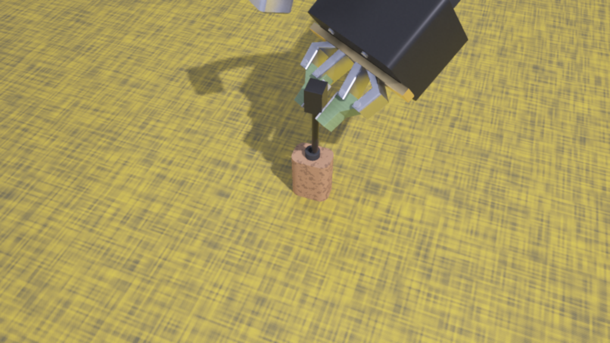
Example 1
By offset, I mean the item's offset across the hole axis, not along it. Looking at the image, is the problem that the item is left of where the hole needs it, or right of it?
It's right of it.
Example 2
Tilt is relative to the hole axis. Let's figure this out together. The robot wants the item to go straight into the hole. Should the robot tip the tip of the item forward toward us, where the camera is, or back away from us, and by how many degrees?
Forward toward us, 5 degrees.
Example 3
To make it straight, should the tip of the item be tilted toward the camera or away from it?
The tip should be tilted 5° toward the camera.
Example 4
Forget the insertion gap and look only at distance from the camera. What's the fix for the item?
Move it away from the camera.
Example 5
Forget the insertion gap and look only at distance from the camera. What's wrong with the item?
Too close to the camera.
